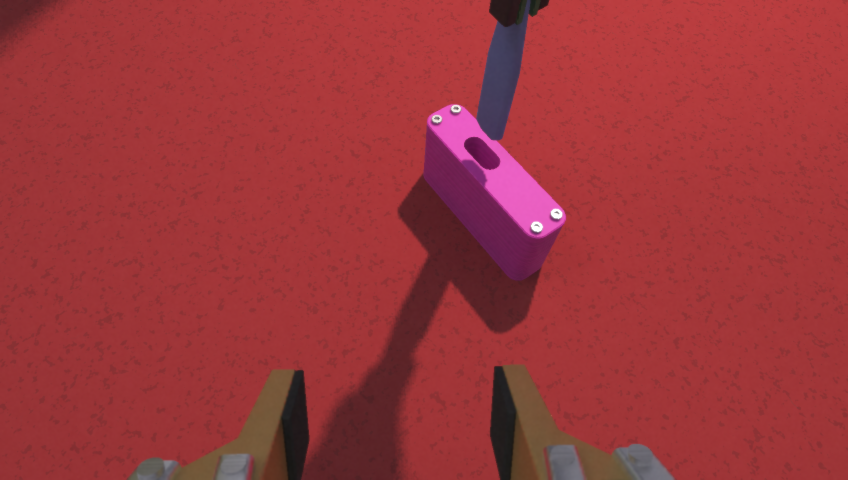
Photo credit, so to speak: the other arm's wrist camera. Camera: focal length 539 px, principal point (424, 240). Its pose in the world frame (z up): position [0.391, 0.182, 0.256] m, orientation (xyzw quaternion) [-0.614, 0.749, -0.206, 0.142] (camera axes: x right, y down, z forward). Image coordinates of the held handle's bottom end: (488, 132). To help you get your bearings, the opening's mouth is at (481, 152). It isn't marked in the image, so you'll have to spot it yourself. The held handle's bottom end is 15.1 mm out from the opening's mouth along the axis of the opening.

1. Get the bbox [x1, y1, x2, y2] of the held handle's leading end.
[480, 124, 496, 140]
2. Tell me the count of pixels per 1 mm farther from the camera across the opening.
1.6
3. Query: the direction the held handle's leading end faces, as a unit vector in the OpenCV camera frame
[-0.03, 0.42, 0.91]
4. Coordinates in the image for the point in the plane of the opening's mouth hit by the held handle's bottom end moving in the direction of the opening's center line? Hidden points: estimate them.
(483, 152)
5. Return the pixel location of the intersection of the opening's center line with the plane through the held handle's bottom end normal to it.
(486, 132)
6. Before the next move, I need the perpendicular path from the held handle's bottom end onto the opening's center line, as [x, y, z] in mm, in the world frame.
[0.0, 1.0, 0.0]
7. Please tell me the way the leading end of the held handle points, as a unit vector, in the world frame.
[0.07, -0.03, -1.00]
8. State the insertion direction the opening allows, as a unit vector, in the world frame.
[0.00, 0.00, -1.00]
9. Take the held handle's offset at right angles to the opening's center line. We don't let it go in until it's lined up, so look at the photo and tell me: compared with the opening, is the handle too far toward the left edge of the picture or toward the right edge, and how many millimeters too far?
Toward the right edge, 1 mm
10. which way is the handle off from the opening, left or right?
right
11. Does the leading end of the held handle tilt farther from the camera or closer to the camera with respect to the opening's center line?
farther
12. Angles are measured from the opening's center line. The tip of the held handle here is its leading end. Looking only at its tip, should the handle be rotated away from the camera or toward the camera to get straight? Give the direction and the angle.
Toward the camera, 4°
